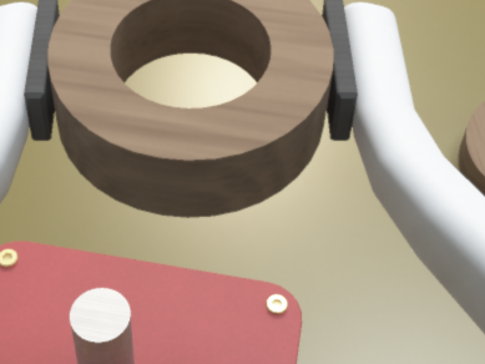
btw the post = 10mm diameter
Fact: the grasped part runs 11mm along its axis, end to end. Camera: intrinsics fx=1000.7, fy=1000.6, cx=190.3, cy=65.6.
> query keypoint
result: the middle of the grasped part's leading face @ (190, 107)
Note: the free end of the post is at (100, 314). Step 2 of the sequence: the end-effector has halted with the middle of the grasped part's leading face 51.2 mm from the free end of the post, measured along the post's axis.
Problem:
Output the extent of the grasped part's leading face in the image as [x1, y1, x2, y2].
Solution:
[57, 15, 324, 218]

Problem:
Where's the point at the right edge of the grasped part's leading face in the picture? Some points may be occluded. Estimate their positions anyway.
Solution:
(322, 99)

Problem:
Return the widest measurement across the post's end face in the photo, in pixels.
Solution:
61

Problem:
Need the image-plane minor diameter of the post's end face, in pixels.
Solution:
53

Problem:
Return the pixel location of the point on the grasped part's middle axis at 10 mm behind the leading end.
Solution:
(190, 54)

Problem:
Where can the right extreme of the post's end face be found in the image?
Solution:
(130, 312)

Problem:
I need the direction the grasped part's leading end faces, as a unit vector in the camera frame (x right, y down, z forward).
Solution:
[0.00, 0.68, 0.73]

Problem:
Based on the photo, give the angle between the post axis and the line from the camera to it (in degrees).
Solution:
30

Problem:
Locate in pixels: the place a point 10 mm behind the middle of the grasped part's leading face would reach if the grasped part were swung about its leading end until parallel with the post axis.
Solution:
(190, 53)

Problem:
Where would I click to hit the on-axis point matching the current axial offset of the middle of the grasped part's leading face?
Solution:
(74, 109)

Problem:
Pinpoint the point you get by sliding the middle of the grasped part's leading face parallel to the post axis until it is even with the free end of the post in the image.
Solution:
(190, 312)

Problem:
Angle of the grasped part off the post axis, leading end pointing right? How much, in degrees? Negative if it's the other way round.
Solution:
0

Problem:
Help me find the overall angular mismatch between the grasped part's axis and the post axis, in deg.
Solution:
1
